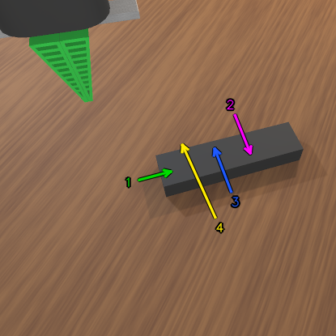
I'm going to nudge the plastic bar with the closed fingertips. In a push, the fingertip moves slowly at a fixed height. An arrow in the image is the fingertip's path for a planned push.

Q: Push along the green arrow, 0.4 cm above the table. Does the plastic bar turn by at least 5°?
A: No.
